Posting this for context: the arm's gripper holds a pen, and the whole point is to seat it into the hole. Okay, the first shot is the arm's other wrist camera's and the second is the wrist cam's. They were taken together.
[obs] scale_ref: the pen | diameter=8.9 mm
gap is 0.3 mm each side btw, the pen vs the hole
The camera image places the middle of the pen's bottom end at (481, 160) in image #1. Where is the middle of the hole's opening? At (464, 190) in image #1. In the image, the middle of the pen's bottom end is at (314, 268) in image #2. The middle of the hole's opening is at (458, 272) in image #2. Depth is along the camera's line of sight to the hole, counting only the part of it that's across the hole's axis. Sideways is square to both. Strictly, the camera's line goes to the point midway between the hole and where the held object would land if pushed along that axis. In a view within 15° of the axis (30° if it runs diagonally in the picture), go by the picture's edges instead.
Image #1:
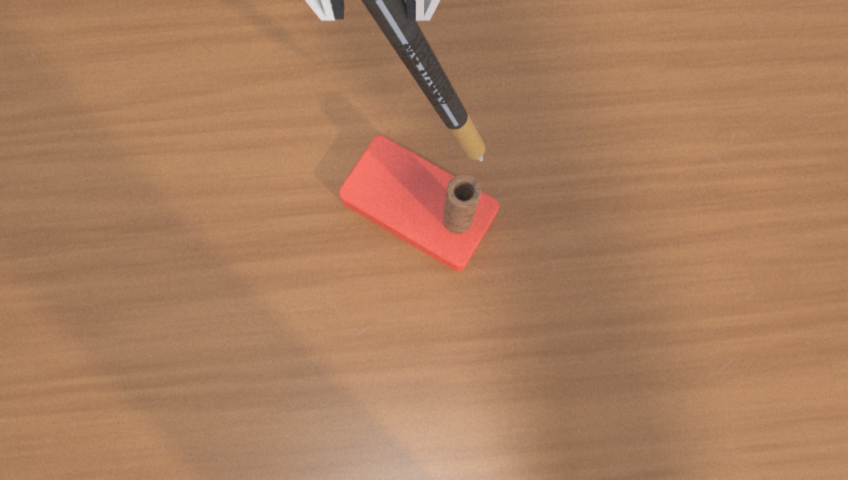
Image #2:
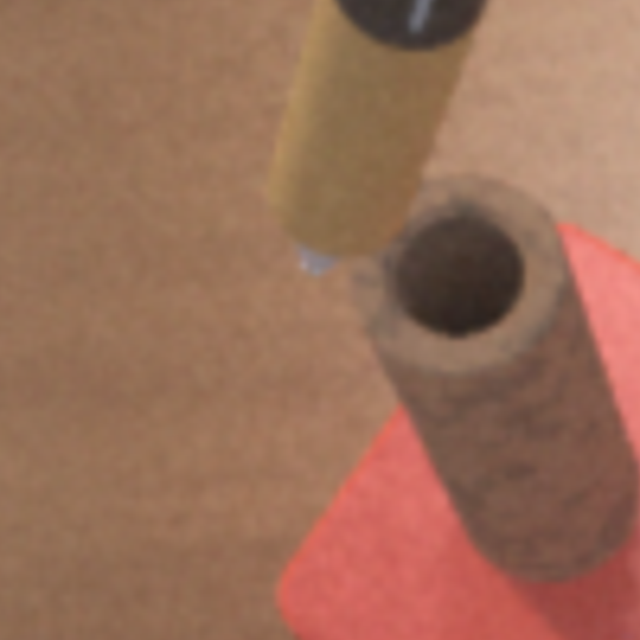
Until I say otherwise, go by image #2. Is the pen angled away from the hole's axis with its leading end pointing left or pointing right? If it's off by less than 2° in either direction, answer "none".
left

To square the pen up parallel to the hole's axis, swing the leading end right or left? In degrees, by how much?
16° right

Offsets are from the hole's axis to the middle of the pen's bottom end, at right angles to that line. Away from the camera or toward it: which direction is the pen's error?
Toward the camera.

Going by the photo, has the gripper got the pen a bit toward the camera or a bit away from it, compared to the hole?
A bit toward the camera, 4 mm.
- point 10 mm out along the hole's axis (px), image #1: (465, 183)
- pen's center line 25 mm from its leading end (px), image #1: (467, 137)
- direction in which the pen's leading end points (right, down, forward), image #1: [0.31, 0.22, 0.93]
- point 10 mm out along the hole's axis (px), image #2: (435, 217)
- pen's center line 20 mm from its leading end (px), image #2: (354, 146)
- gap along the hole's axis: 19 mm
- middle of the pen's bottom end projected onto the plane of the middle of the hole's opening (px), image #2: (366, 368)
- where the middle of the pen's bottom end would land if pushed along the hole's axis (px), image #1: (477, 175)

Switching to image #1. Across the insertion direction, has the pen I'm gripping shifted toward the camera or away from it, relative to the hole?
It has shifted away from the camera.

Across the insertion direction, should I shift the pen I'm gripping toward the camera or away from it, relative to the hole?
I should shift it toward the camera.
